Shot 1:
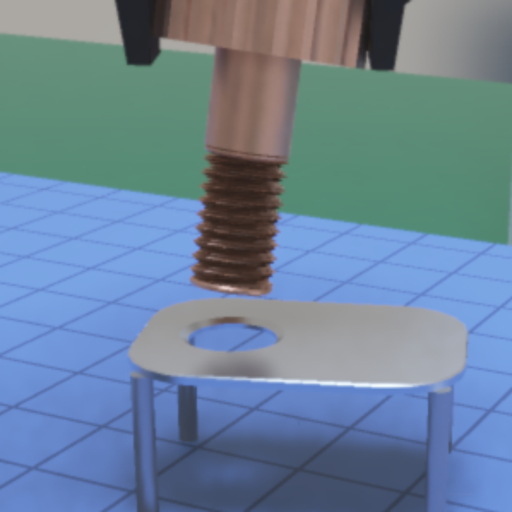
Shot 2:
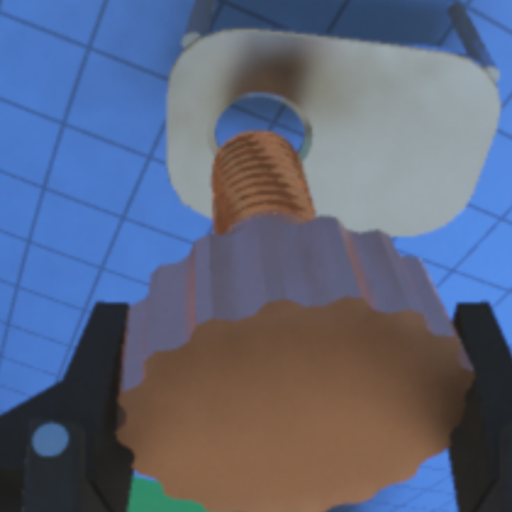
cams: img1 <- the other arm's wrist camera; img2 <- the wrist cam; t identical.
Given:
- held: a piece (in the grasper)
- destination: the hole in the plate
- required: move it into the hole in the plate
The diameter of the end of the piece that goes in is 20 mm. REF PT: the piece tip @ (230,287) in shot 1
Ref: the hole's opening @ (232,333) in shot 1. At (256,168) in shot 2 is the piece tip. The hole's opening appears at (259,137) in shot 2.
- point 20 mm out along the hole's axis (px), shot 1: (231,251)
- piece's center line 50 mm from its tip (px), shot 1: (257,68)
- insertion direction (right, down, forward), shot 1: [-0.03, 0.92, 0.38]
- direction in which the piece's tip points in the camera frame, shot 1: [-0.15, 0.96, 0.23]
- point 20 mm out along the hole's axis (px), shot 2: (255,194)
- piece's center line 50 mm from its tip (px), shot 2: (282,331)
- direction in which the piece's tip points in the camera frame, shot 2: [-0.13, -0.50, 0.86]
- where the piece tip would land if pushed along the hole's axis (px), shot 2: (258,137)
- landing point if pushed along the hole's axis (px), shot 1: (231,333)
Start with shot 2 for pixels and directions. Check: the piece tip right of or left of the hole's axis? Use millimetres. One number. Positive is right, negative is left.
0
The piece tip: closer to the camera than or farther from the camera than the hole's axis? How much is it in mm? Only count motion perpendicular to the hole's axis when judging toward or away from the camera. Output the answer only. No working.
0 mm
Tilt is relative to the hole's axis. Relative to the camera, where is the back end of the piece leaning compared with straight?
Toward the camera
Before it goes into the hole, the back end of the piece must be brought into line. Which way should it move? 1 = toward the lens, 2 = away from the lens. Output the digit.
2
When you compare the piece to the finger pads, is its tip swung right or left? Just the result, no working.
left
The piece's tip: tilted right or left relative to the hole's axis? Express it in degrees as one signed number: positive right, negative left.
-7
